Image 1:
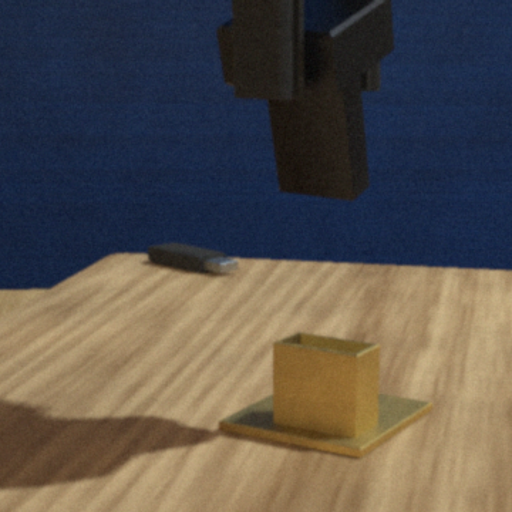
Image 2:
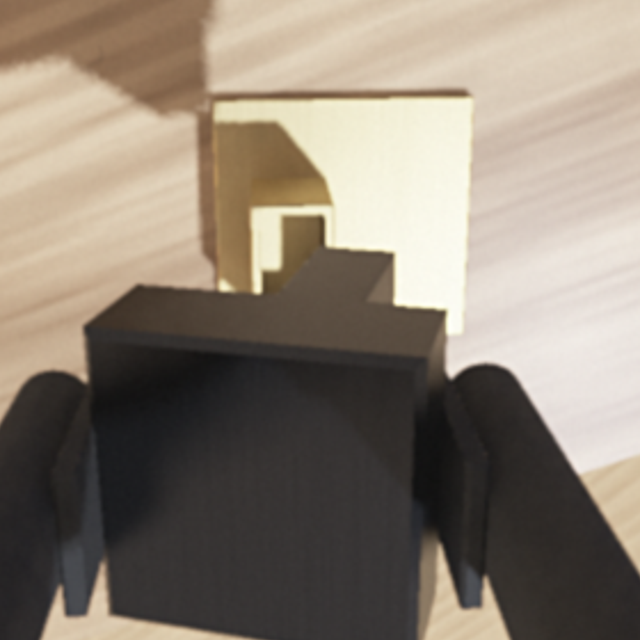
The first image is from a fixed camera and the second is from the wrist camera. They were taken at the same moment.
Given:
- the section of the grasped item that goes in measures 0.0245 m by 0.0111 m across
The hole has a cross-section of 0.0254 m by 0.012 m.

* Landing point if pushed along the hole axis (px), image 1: (322, 335)
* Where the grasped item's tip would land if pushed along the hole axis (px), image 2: (336, 251)
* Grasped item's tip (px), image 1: (324, 188)
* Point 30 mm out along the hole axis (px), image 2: (298, 337)
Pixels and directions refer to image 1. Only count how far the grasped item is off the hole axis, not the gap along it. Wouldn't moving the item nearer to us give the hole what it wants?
Yes
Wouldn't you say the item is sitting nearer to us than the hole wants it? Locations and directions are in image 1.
No
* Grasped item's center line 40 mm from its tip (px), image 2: (276, 460)
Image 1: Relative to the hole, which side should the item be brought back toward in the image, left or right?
Right
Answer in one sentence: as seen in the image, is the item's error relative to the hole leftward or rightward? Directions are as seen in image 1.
Its error is leftward.
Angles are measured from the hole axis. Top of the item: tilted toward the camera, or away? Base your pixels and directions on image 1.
Toward
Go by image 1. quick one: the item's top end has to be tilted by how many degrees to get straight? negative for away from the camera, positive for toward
-16°
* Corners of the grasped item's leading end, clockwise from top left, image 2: (317, 245), (397, 250), (393, 413), (318, 405)
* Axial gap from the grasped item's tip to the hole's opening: 43.5 mm
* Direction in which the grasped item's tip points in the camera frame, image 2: [0.28, -0.35, 0.90]
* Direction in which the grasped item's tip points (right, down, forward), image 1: [0.09, 0.77, 0.63]
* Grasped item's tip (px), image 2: (356, 331)
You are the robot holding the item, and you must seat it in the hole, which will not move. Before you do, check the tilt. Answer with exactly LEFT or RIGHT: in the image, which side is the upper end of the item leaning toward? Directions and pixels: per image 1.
LEFT
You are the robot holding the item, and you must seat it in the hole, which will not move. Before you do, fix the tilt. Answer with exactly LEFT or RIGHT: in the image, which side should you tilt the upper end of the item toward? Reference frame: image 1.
RIGHT
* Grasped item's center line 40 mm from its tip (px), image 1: (308, 47)
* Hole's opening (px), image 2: (293, 281)
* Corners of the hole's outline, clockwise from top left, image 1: (279, 341), (299, 333), (373, 344), (355, 353)
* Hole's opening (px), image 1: (326, 343)
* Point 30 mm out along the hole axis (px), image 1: (327, 241)
